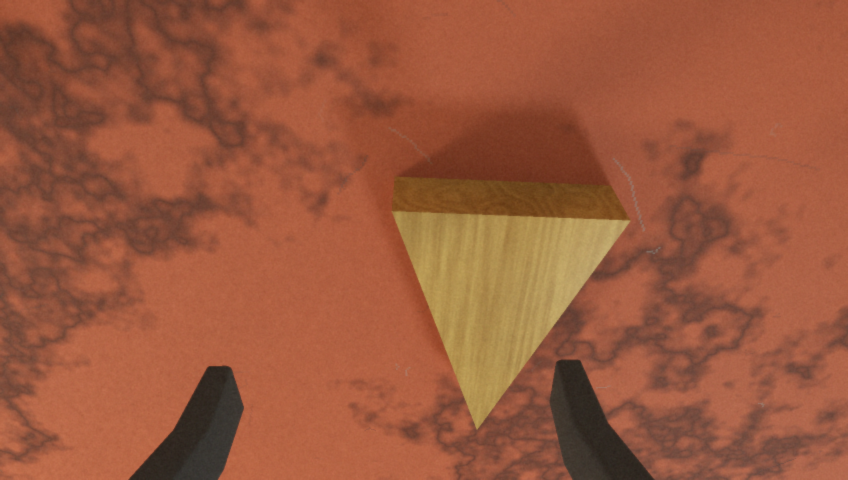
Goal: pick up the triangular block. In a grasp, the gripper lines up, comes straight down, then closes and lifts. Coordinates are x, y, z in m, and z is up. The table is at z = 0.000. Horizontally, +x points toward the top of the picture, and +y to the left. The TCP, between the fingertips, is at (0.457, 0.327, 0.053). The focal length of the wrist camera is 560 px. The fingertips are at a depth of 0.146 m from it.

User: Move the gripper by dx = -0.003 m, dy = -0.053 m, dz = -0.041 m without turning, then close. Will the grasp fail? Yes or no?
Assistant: Yes

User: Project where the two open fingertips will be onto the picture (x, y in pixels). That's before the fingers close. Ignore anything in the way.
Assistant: (437, 294) and (691, 289)

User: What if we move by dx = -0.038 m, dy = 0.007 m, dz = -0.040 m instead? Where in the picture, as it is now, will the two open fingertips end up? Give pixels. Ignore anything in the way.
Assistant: (269, 370) and (497, 366)

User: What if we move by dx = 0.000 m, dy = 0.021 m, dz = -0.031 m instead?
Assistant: (196, 309) and (464, 304)

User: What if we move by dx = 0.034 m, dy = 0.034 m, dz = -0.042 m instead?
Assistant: (135, 194) and (420, 188)

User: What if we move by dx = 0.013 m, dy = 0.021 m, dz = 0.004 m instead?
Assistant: (134, 365) and (473, 359)

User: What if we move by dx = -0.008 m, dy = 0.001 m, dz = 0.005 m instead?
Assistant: (236, 422) and (549, 417)

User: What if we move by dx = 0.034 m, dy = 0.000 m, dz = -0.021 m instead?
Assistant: (235, 238) and (554, 231)

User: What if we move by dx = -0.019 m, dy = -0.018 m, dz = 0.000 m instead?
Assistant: (315, 434) and (608, 429)
